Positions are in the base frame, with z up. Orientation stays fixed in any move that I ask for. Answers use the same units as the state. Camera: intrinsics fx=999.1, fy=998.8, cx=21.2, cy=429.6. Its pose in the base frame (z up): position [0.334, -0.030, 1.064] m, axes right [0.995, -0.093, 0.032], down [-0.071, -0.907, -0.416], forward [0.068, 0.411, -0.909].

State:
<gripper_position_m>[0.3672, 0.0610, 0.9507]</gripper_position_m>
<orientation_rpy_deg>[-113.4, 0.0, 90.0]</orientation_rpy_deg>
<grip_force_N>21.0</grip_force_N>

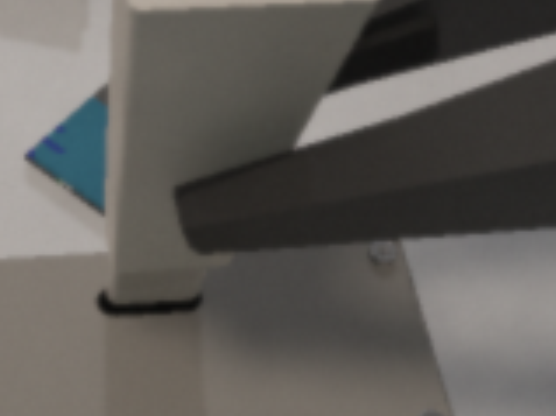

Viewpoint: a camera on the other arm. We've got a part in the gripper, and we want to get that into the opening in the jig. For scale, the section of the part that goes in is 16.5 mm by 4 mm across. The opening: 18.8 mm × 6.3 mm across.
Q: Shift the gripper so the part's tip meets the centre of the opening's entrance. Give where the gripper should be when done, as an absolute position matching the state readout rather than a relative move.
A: [0.3667, 0.0604, 0.9493]

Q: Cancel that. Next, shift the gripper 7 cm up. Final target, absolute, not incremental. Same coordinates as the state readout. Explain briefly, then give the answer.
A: Now at [0.3672, 0.0610, 0.9507]
Move by [0.0000, 0.0000, 0.0700]
x: 0.3672 + 0.0000 = 0.3672
y: 0.0610 + 0.0000 = 0.0610
z: 0.9507 + 0.0700 = 1.0207
Answer: [0.3672, 0.0610, 1.0207]
